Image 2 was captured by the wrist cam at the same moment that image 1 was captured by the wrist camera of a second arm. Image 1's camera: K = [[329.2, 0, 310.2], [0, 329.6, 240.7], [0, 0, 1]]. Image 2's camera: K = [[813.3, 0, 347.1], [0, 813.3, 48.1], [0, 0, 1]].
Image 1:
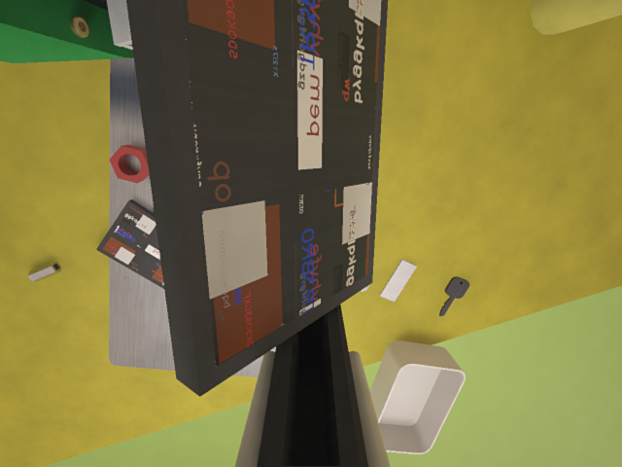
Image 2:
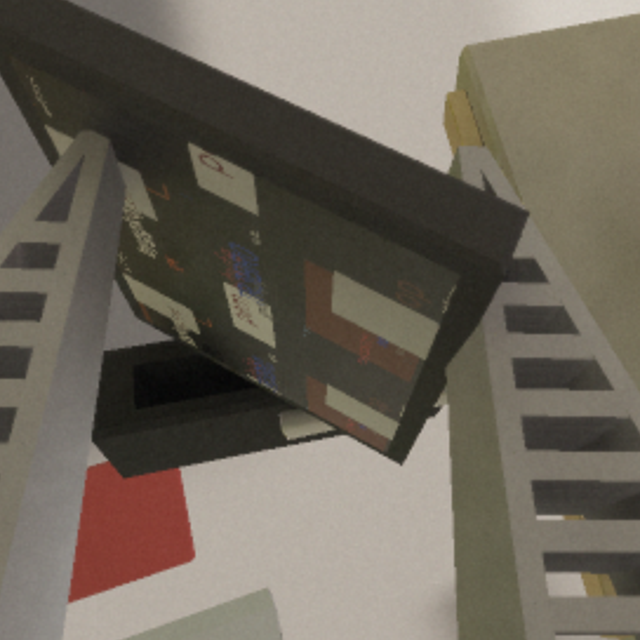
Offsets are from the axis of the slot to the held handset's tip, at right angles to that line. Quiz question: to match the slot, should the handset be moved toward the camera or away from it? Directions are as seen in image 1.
Toward it
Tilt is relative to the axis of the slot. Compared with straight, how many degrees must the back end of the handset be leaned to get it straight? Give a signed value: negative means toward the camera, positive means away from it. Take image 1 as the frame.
-3°
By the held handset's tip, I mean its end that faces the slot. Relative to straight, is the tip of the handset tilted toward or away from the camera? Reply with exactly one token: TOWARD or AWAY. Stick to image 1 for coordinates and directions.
TOWARD
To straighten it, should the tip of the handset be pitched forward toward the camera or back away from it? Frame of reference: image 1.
The tip should be pitched back away from the camera.
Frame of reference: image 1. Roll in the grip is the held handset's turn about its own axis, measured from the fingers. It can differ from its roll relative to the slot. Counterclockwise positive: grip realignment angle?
+27°
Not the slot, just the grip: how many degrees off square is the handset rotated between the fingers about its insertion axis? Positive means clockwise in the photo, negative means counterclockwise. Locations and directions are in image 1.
27°
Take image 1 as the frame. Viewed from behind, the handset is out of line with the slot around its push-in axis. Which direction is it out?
Clockwise
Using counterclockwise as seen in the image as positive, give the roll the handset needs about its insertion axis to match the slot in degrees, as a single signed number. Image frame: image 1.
38
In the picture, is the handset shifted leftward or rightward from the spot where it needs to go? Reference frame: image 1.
It's shifted leftward.
